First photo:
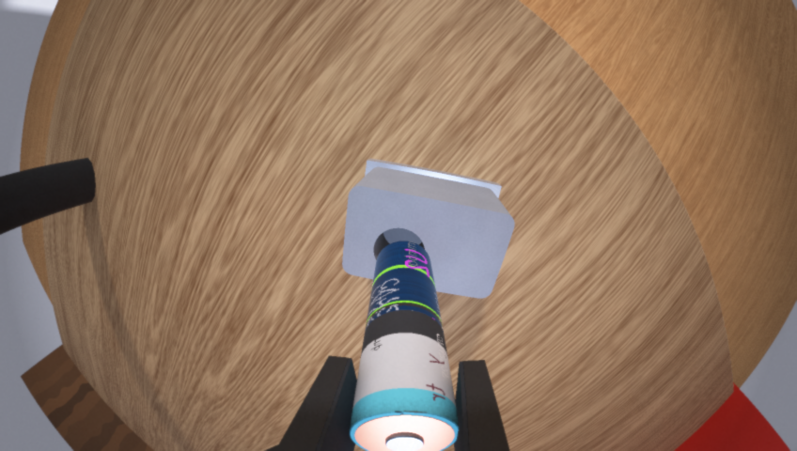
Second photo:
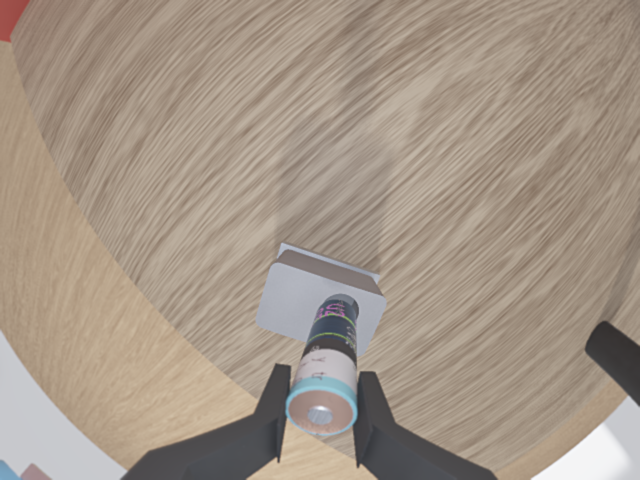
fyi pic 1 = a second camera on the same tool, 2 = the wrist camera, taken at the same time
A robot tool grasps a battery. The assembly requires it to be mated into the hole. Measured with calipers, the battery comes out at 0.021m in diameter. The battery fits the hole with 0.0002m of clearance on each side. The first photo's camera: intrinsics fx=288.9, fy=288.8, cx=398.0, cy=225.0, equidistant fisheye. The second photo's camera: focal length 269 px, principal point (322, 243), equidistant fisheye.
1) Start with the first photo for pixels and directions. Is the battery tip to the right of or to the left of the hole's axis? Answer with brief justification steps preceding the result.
Tip at (403, 265), hole at (399, 252)
Gap along the axis ≈ 10.2 mm
Pushed straight in, it lands at (405, 253)
Its miss has a component of 6.8 px to the right
Scale that way ≈ 2.42 px/mm
Offset = 6.8 / 2.42 = 2.8 mm
Answer: right

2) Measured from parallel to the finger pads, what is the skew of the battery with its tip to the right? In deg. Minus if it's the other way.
-6

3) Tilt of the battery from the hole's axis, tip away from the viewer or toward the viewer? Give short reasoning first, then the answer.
If it were straight, the battery would be seen about 30° from end-on
It's seen about 29° from end-on
Its rear end leans 30 - 29 = 1° toward the viewer, so its tip points away from the viewer
Answer: away
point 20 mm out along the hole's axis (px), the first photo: (393, 277)
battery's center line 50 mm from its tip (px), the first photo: (404, 365)
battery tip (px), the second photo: (335, 317)
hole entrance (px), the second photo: (339, 311)
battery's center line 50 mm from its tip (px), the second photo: (326, 374)
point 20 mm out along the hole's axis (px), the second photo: (342, 327)
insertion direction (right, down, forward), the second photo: [0.01, -0.15, 0.99]
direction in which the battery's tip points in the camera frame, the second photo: [0.11, -0.15, 0.98]
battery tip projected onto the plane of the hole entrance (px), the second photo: (335, 310)
